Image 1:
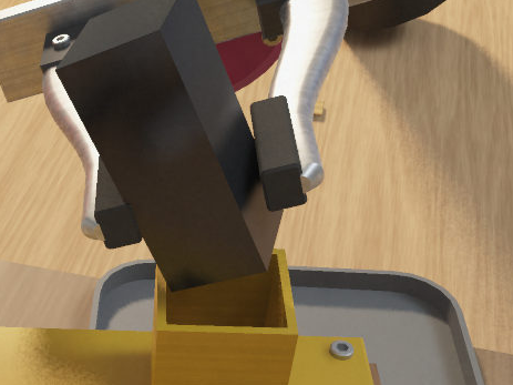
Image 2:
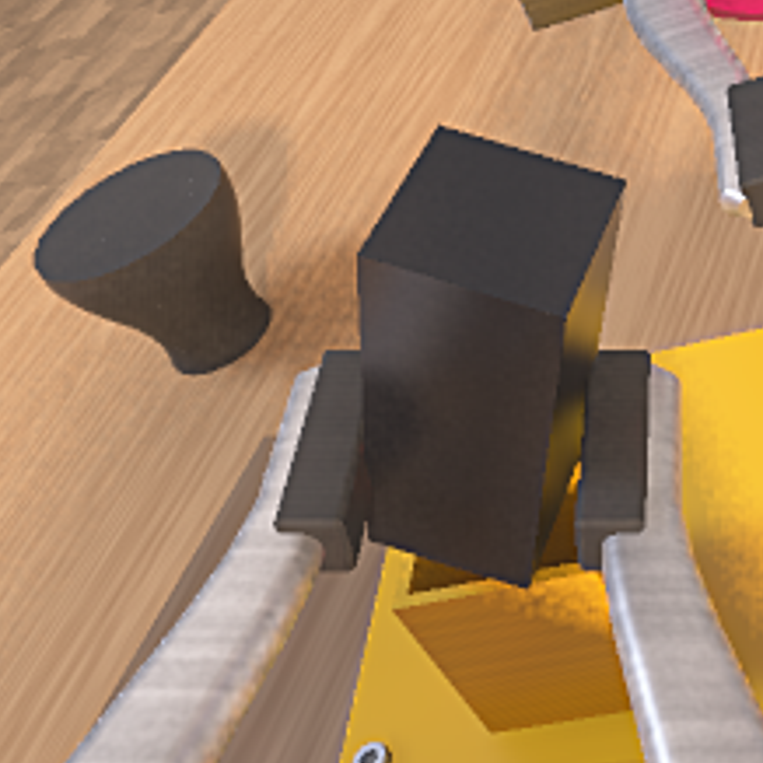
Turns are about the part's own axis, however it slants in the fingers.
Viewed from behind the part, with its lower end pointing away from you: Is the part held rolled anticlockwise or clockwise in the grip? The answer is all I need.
clockwise
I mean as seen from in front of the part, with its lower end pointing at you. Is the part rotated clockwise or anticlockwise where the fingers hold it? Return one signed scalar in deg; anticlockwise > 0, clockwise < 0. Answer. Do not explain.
+14
